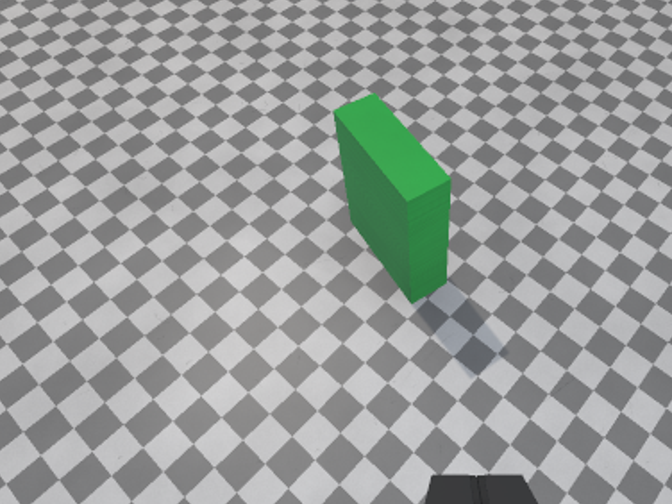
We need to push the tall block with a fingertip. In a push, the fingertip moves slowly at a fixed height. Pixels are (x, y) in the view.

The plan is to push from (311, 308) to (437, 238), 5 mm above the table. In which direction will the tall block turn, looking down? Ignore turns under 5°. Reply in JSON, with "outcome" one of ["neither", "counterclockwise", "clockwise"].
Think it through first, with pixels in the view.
In the view, it goes mostly right.
The center of mass is at (393, 203). Projected to the push's height, it's at (396, 246).
The push's line passes below the center of mass.
Pushing right, below the center of mass, turns it counterclockwise.
Answer: {"outcome": "counterclockwise"}
